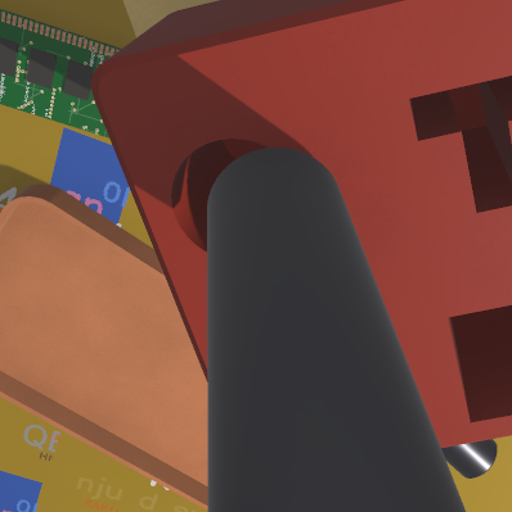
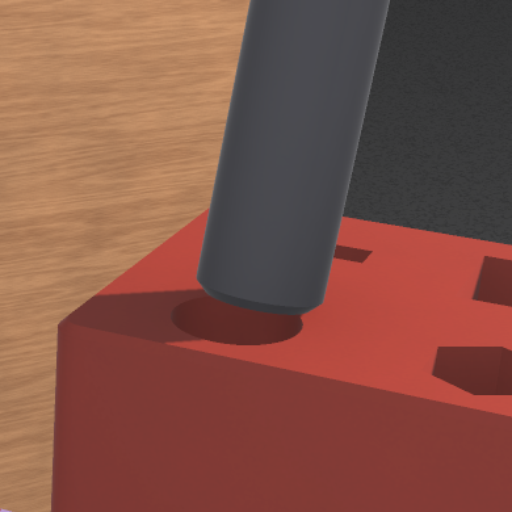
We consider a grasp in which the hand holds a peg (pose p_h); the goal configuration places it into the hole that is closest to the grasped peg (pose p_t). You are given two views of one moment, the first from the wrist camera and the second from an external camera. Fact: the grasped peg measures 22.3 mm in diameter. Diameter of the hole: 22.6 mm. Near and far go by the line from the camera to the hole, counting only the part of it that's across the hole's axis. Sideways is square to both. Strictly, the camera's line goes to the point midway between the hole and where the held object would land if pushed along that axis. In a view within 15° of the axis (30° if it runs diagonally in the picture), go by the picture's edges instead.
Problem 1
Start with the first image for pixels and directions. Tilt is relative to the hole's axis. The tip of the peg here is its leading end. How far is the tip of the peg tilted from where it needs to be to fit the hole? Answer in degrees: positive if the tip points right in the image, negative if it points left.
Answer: -10.4°
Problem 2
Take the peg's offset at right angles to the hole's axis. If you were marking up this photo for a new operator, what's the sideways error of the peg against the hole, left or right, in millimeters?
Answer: Right, 6.0 mm
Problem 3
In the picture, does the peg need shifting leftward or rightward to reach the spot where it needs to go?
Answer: It needs shifting leftward.
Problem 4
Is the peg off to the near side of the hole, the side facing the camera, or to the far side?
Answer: near
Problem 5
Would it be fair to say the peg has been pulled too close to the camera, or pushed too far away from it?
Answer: pulled
